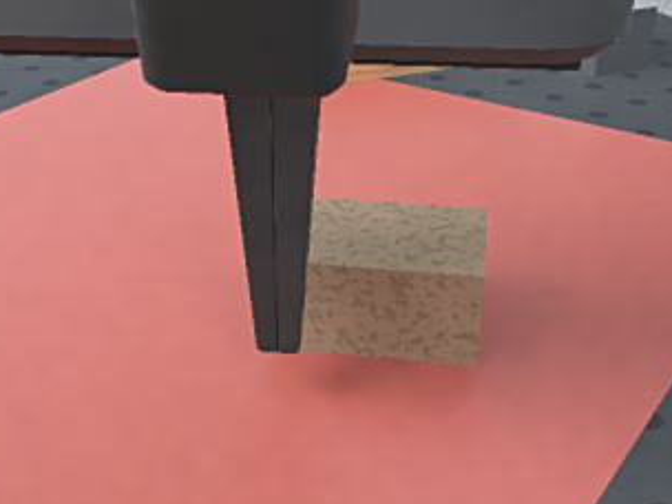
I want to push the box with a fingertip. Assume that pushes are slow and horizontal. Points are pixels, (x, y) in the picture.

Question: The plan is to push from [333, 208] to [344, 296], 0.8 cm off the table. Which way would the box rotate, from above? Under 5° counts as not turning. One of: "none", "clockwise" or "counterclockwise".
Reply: counterclockwise
